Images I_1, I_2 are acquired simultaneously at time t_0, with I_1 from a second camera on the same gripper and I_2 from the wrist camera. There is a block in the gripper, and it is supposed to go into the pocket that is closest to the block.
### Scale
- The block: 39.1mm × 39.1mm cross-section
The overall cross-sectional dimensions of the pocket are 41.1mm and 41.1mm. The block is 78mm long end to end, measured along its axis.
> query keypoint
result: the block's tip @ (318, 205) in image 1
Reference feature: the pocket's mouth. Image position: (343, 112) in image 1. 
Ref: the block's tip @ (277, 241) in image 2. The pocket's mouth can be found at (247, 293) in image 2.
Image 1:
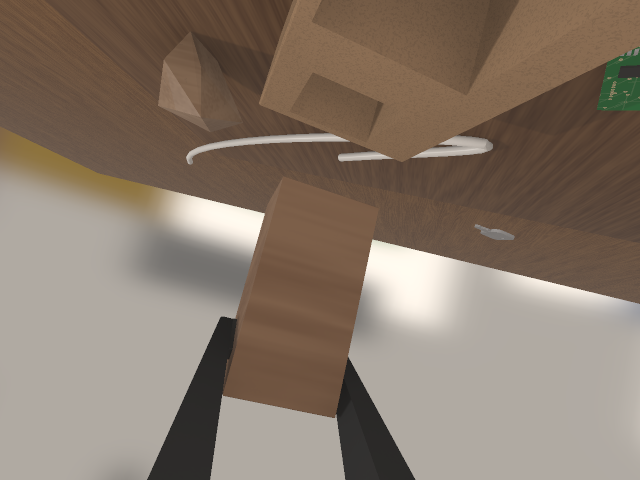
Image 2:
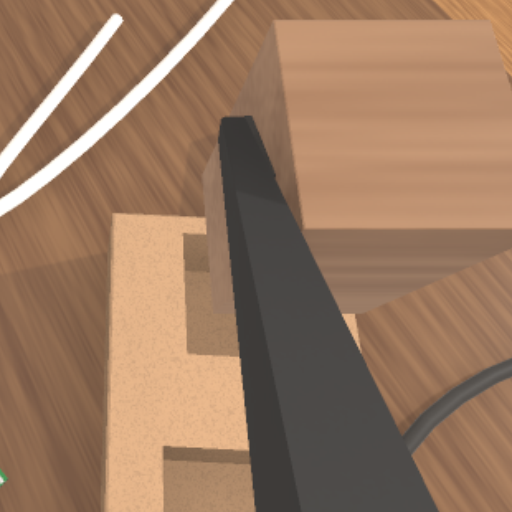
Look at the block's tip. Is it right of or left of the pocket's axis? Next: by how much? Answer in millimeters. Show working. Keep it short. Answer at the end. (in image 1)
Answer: Leading end at (318, 205), pocket at (343, 112)
Gap along the axis ≈ 42.9 mm
Pushed straight in, it lands at (345, 113)
Its miss has a component of 1.9 px right
Scale that way ≈ 2.28 px/mm
Offset = 1.9 / 2.28 = 0.8 mm
Answer: right, 0.8 mm
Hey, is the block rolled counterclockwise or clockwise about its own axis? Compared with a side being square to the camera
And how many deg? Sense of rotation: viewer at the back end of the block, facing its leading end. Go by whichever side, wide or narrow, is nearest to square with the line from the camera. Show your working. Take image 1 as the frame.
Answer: Across its leading end, its midline runs from (274, 191) to (360, 219)
Square to the camera, that would run from (274, 194) to (363, 216)
So it's rolled about 12° clockwise
Answer: clockwise, 12°
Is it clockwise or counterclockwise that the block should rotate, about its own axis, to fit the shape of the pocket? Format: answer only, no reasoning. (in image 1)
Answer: clockwise
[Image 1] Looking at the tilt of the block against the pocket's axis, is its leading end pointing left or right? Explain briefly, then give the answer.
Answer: Leading end at (318, 205)
50 mm back along its center line: (289, 322)
If it were straight, that would be at (285, 320)
The difference has a component of 4.2 px right
At about 2.48 px/mm, that's 4.2 / 2.48 = 1.7 mm
Its back end leans asin(1.7 / 50) = 2° that way, so its leading end points left
Answer: left
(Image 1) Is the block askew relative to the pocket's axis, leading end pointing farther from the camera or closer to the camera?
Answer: farther
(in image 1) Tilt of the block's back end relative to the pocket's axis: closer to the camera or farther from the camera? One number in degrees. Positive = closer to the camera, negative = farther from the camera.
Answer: 7
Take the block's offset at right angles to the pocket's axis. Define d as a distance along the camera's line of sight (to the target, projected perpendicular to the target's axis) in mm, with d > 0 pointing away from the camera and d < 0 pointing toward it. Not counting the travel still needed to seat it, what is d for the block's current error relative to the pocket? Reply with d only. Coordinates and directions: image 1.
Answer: 0.8
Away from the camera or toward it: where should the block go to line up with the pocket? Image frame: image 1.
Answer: Toward it
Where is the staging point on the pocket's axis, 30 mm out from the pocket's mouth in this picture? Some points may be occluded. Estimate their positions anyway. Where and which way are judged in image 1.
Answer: (325, 176)
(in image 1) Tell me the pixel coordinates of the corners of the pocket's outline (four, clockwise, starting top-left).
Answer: (312, 72), (407, 113), (366, 142), (289, 111)
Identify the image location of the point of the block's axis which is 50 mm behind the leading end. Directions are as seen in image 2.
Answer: (343, 177)
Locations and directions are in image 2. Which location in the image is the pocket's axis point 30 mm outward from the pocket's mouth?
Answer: (270, 260)
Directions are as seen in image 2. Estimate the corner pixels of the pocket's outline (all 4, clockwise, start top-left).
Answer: (182, 233), (301, 238), (318, 360), (187, 354)
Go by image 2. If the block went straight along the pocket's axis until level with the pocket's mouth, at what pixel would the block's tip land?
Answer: (243, 291)
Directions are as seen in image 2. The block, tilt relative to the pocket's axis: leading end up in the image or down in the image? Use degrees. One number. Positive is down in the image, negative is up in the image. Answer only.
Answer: -7
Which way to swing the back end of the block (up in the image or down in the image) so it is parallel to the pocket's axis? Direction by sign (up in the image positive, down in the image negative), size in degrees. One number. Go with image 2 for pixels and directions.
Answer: 7
